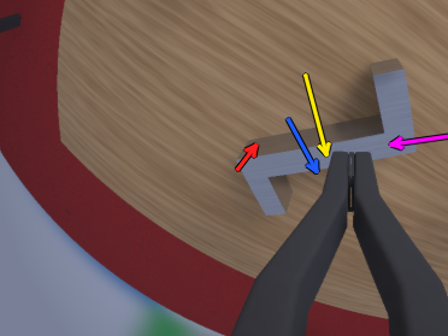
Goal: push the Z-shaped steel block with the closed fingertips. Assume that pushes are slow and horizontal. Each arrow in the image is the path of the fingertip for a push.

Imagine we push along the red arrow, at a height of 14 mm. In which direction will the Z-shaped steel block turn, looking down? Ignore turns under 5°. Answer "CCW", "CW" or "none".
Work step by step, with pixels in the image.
The push goes from (237, 169) to (255, 145).
In the image, it goes mostly up.
The center of mass is at (323, 146).
The push's line passes left of the center of mass.
Pushing up, left of the center of mass, turns it clockwise.
Answer: CW
